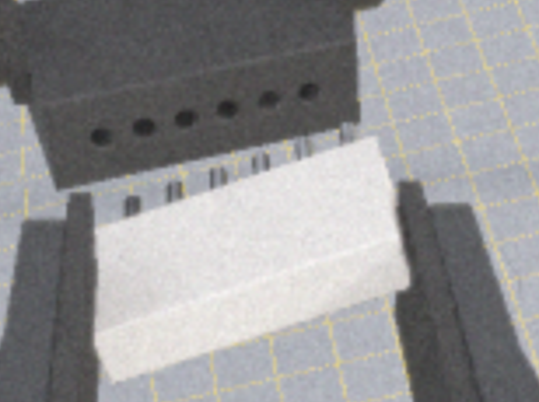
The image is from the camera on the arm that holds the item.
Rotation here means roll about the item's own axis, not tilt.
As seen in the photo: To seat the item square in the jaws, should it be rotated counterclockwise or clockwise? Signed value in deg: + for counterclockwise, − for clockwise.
-18

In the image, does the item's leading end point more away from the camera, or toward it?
Away

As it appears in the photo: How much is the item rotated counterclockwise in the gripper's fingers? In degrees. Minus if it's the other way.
18

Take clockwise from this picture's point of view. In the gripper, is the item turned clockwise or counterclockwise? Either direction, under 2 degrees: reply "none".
Counterclockwise
